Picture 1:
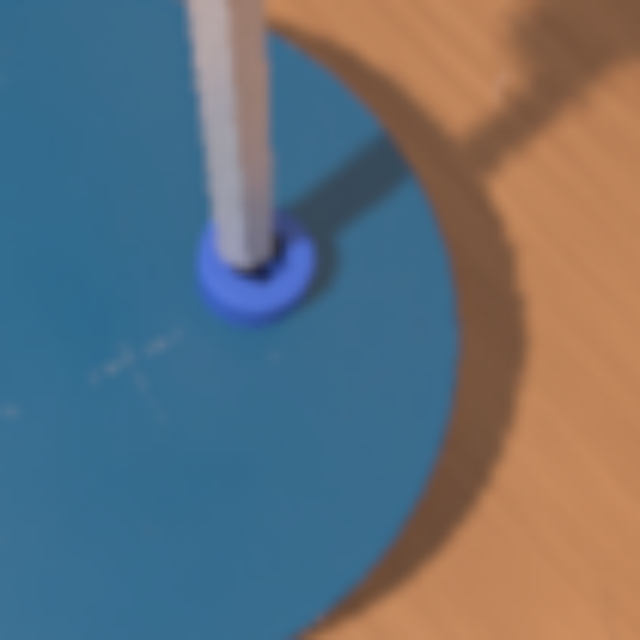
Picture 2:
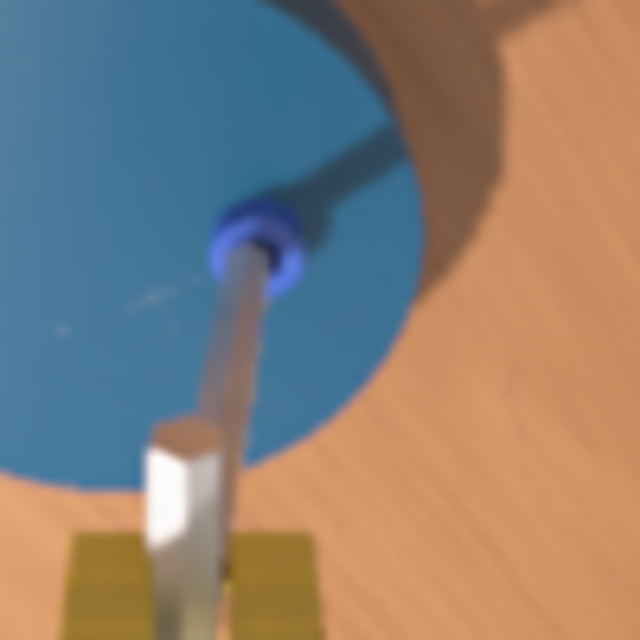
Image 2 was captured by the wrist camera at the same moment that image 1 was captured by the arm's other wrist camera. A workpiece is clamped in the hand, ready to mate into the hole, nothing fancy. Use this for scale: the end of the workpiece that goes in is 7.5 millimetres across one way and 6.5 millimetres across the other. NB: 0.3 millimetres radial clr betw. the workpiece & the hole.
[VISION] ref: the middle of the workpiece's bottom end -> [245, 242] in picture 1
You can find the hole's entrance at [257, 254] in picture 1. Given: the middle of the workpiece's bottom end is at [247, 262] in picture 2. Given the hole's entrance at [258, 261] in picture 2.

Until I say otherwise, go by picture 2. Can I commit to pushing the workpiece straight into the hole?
Not yet. Tilt the workpiece's rear end 7° right, pivoting on its tip. Roll it 7° counterclockwise, as seen from its rear end. Move the workpiece 2 mm right and 1 mm to the far side. Then push it straight in.
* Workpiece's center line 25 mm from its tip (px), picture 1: [238, 145]
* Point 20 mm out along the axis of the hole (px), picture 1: [275, 182]
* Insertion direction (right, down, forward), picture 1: [0.01, 0.52, 0.85]
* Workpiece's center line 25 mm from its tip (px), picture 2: [232, 358]
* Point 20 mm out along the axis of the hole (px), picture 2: [263, 337]
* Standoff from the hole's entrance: 2 mm
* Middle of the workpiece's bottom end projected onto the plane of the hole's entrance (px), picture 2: [247, 256]
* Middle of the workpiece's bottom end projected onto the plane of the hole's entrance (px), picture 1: [243, 248]
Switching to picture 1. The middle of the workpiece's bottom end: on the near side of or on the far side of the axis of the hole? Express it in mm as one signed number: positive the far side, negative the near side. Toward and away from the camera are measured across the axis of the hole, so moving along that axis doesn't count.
0
